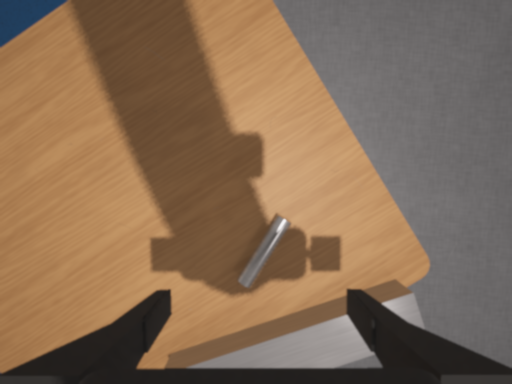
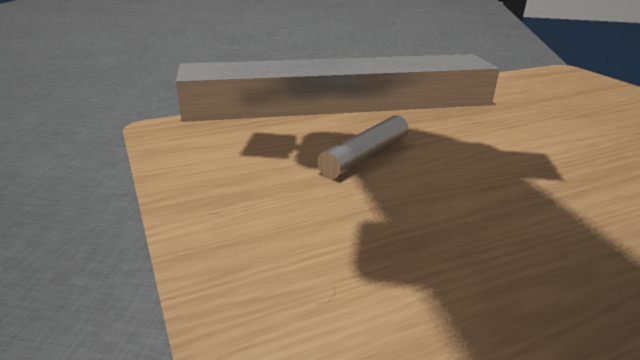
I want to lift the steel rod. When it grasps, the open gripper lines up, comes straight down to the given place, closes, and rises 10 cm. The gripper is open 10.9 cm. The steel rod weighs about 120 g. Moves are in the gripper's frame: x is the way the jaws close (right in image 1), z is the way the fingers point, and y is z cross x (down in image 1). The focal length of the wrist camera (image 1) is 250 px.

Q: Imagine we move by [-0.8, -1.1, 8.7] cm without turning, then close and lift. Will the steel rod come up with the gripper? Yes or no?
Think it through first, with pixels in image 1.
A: Open fingertips: [194, 245] and [306, 244]
Their height above the table: 0.5 cm
Way in: clear.
The fingers overlap it by 1.1 cm from their tips.
Width at the pads: 2.1 cm
Once gripped, the pads press on it head-on.
Weight: about 120 g
Center of mass: [264, 250], 0.6 cm horizontally from the middle of where it's gripped
The pads can hold that.
Answer: Yes
